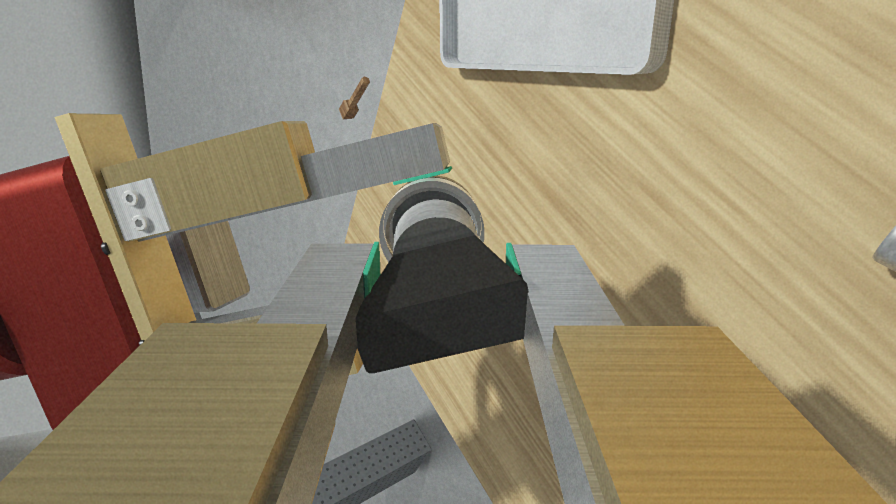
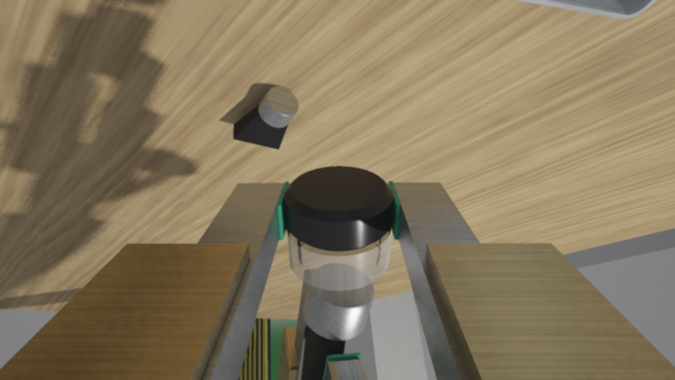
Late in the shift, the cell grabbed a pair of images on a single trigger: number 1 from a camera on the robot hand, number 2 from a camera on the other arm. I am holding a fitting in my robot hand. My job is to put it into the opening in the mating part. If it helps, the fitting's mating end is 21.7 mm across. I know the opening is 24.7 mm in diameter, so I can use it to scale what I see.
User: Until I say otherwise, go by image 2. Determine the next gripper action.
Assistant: Tilt the fitting's tail end 12 degrees to the right, pivoting on its tip. Shift the fitting 1 mm to the left and 2 mm nearer to the camera. Then slide it straight in.
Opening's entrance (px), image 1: (431, 233)
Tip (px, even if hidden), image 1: (435, 237)
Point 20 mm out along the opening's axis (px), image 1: (430, 248)
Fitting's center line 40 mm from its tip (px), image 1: (442, 317)
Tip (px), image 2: (342, 283)
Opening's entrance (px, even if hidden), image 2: (339, 255)
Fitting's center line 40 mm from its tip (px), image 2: (320, 365)
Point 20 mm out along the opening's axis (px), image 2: (339, 304)
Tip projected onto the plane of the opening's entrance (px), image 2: (342, 252)
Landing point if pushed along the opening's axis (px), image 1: (436, 229)

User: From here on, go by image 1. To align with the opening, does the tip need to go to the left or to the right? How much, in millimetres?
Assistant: Left, 1 mm

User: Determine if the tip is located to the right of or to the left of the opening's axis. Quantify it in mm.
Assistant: Right, 1 mm

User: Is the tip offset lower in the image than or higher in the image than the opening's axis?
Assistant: Higher

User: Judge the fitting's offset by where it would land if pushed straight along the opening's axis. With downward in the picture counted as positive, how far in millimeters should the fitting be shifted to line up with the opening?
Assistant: +1 mm
